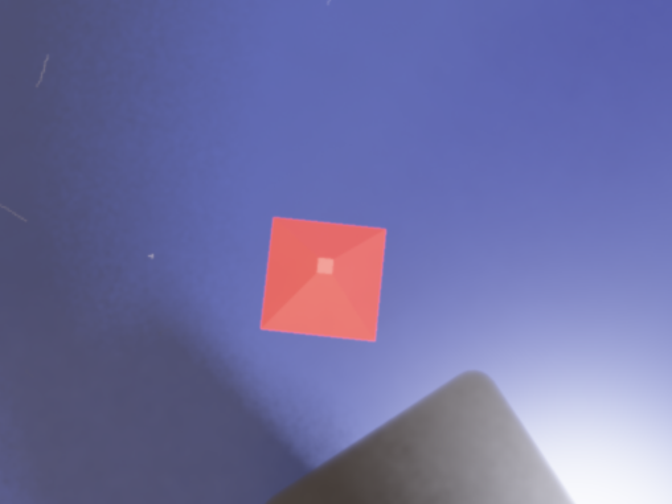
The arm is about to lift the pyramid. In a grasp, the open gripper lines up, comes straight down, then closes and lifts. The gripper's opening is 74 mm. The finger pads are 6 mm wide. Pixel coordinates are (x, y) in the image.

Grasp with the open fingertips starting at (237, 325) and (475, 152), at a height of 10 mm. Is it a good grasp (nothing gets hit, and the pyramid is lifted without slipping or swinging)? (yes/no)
no
